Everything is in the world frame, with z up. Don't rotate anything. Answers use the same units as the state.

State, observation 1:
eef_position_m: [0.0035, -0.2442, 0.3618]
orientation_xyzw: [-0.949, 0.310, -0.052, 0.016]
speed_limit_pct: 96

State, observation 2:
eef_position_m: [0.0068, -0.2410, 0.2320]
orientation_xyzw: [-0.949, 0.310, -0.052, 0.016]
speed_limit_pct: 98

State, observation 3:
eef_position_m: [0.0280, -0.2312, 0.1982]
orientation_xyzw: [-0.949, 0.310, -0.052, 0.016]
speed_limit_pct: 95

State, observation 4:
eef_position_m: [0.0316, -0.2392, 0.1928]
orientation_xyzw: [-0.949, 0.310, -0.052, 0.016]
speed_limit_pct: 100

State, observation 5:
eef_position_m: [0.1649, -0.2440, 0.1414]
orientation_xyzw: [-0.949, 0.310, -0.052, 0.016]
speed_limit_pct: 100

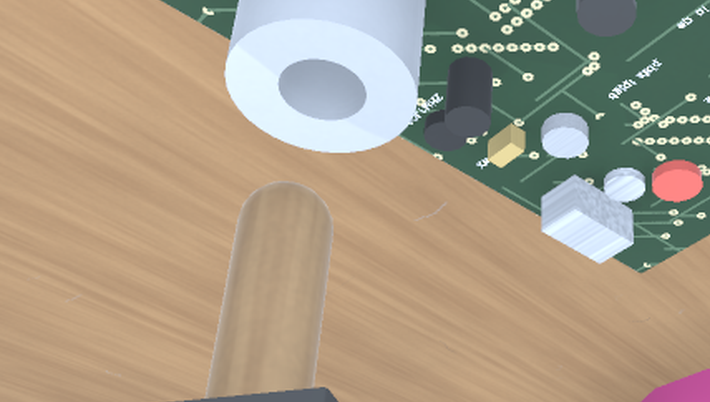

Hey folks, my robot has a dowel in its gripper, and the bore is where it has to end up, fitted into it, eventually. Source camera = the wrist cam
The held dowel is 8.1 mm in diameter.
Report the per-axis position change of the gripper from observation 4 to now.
[0.1333, -0.0048, -0.0514]
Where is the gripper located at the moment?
[0.1649, -0.2440, 0.1414]
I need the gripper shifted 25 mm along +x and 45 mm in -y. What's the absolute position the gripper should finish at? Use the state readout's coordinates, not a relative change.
[0.1899, -0.2890, 0.1414]
